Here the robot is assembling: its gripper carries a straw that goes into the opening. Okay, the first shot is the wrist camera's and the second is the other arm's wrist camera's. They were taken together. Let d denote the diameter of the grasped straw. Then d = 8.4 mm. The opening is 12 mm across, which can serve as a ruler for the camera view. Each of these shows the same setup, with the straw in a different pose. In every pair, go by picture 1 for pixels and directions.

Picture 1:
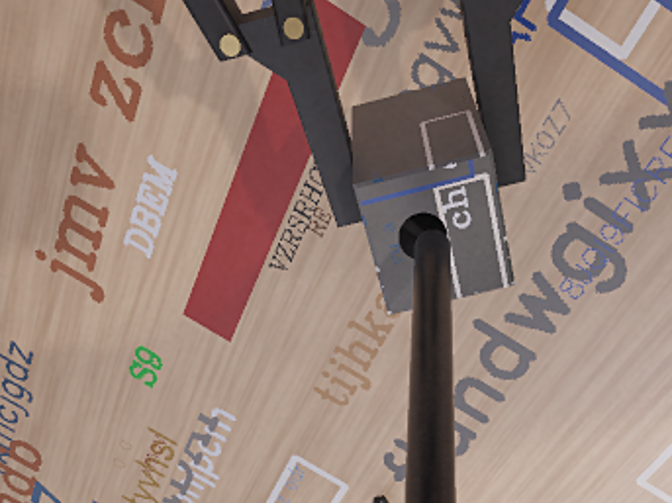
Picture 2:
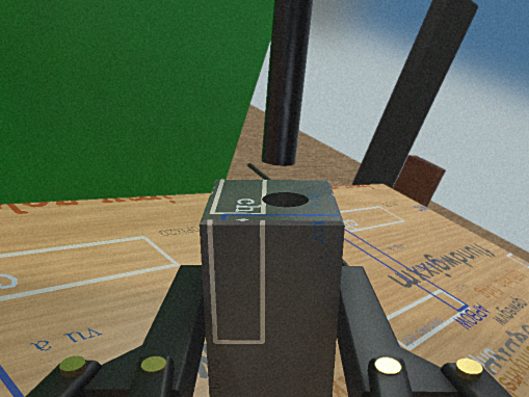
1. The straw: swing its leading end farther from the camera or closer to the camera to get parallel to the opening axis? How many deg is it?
2° farther

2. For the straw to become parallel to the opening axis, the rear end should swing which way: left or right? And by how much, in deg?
5° right

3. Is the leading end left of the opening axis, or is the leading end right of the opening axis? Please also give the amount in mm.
1.9 mm right

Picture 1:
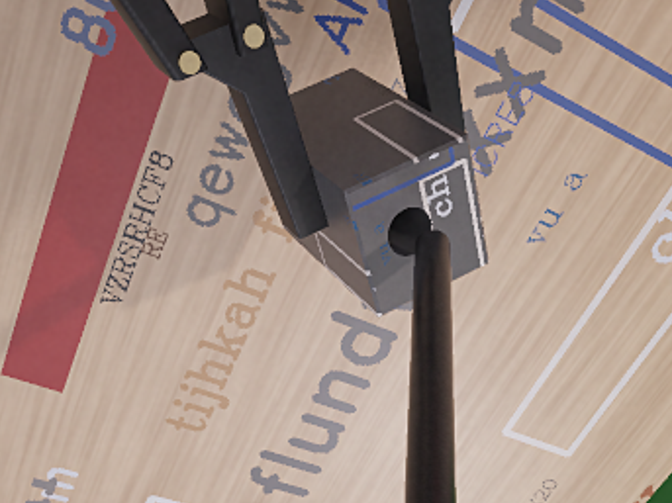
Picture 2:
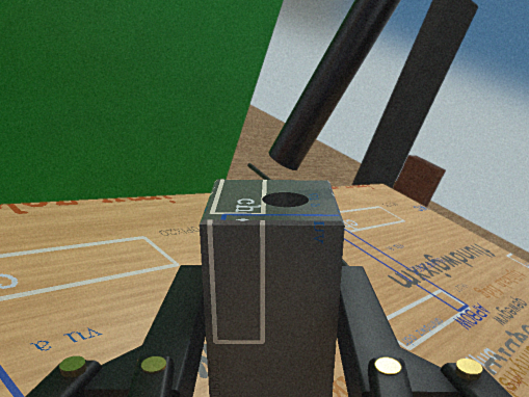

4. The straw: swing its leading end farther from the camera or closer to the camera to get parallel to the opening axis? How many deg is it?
22° closer

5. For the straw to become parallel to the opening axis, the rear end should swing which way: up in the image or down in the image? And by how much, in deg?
20° up

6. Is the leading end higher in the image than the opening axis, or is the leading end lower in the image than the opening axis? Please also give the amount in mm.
0.5 mm higher
